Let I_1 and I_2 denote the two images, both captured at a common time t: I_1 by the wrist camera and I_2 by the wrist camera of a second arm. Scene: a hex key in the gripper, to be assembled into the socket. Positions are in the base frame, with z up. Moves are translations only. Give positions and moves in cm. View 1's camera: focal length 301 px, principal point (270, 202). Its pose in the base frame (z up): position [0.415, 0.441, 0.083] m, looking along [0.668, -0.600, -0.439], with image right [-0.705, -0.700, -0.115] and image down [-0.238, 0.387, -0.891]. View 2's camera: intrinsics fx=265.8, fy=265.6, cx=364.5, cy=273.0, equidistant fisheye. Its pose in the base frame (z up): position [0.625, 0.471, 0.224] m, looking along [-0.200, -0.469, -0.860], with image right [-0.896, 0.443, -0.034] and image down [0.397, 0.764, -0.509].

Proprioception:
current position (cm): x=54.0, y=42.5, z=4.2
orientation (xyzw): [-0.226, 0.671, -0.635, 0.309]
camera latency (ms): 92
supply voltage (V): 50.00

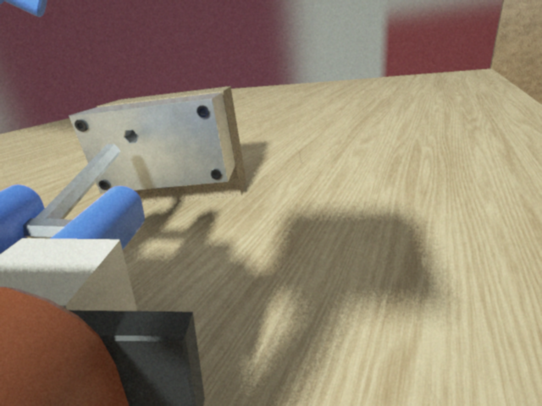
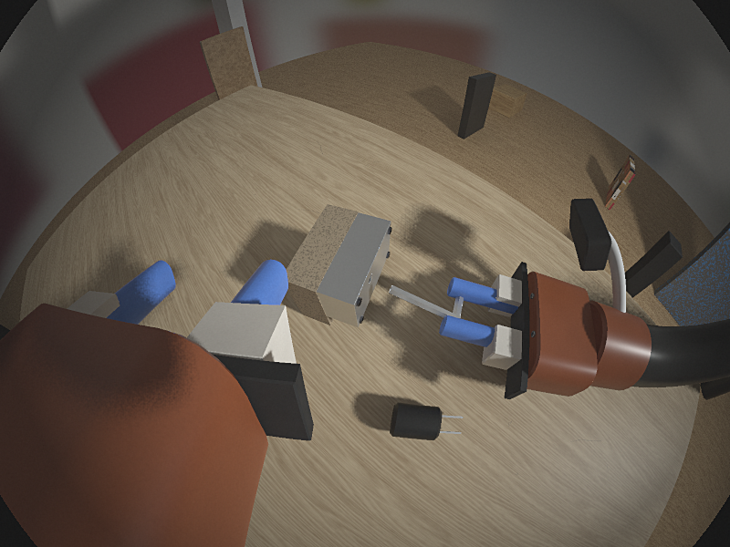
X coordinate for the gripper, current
54.0 cm
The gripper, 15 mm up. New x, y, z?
x=54.0, y=42.5, z=5.7
